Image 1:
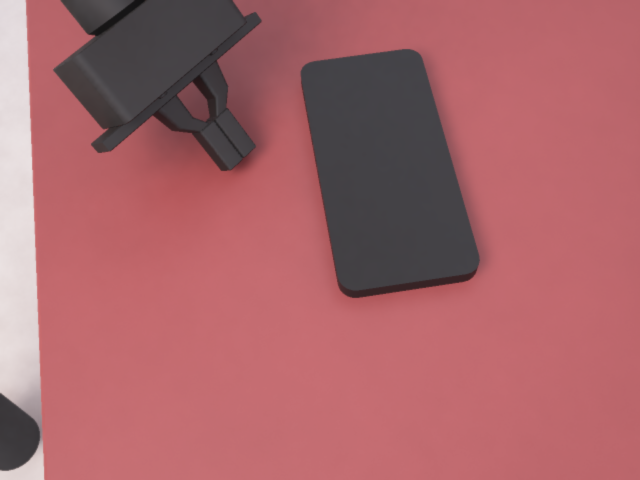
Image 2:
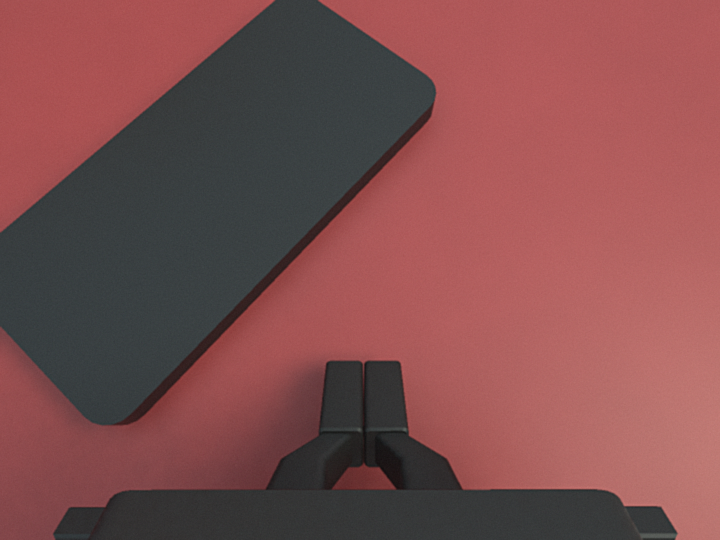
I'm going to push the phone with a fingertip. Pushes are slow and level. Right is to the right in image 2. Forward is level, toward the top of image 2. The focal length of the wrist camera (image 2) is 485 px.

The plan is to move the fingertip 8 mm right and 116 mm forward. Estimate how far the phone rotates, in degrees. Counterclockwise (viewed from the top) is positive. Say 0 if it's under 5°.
21

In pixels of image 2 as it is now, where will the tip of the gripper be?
[387, 34]

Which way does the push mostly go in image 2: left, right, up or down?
up
